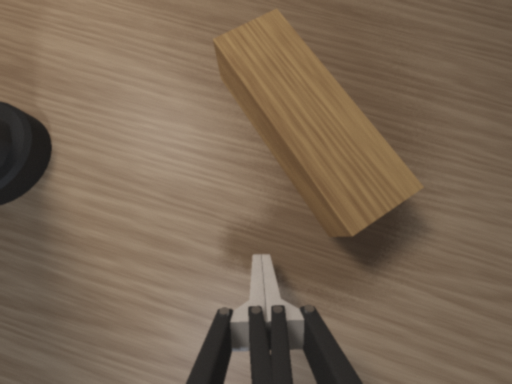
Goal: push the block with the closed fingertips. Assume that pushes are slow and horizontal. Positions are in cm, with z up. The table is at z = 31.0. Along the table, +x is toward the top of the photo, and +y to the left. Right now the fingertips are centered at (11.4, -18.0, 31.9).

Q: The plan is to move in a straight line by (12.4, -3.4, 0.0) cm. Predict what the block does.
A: It slides along with almost no turn.

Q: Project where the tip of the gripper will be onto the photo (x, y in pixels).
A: (298, 118)

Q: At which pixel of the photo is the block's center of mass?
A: (302, 122)
